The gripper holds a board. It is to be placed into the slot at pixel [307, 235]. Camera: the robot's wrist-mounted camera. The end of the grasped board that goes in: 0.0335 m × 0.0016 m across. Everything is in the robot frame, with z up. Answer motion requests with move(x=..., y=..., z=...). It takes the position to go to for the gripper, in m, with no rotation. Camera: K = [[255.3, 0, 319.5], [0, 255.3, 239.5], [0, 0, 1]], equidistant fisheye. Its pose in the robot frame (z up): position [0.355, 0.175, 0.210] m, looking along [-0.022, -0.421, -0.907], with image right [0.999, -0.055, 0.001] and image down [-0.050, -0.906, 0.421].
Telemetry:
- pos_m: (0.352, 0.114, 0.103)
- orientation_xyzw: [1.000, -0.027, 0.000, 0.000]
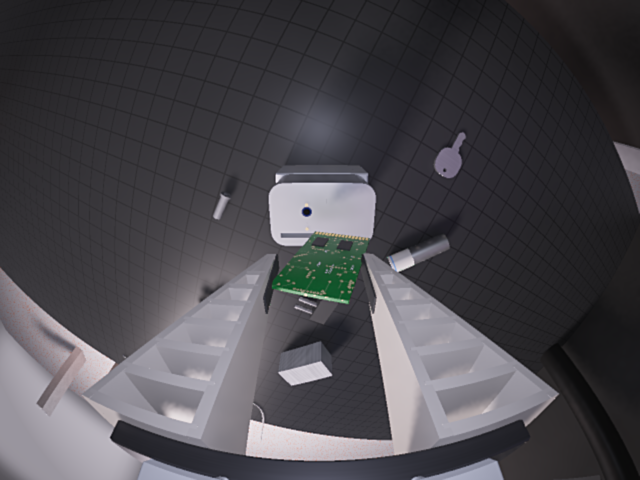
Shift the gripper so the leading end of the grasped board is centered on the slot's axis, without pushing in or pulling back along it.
move(x=0.330, y=0.108, z=0.103)
